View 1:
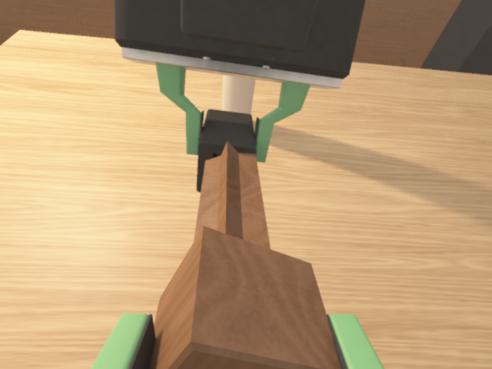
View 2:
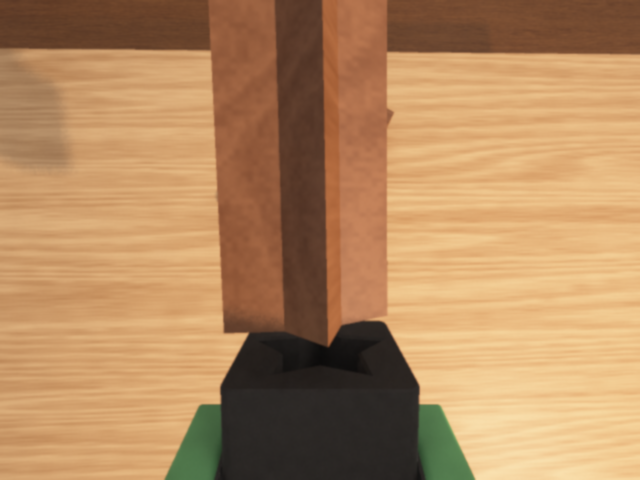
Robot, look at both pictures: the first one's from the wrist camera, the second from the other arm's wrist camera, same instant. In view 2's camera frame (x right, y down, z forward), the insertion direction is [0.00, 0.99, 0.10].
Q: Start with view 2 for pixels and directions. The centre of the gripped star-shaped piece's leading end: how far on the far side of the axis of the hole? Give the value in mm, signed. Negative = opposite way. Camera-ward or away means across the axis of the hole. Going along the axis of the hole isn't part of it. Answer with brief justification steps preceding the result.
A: View 2: tip at (304, 316), hole at (320, 346)
View 1: tip at (231, 164), hole at (225, 171)
Let g be the gap along the axis, d the offset away from view 2's camera, and s the offset to the right in view 2
s ≈ -3.1 mm
In view 2 it looks 5.4 mm out along the axis: 0.92 g + 0.38 d + 0.01 s = 5.4
In view 1 it looks -4.4 mm out along the axis: 0.53 g + 0.85 d - 0.02 s = -4.4
Solving: g = 10.9 mm, d = -12.0 mm
=> -12.0

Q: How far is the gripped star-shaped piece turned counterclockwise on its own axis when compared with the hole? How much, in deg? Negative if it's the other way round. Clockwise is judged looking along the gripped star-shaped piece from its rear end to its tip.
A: -20

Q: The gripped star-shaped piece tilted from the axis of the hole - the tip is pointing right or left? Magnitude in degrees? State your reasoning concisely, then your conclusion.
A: Tip at (304, 316)
50 mm back along its center line: (297, 30)
If it were straight, that would be at (303, 29)
The difference has a component of 5.4 px left
At about 5.88 px/mm, that's 5.4 / 5.88 = 0.9 mm
Its rear end leans asin(0.9 / 50) = 1° that way, so its tip points right
=> 1° right
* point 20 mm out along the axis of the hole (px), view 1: (224, 190)
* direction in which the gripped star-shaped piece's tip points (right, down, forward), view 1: [-0.05, -0.57, 0.82]
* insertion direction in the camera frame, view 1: [-0.03, -0.56, 0.83]
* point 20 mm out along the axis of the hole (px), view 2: (320, 257)
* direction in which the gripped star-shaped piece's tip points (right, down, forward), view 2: [0.02, 1.00, 0.10]
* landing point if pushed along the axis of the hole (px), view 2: (304, 372)
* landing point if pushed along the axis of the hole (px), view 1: (231, 155)

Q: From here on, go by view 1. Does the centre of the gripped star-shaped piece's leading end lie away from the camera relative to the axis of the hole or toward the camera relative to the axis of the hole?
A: toward
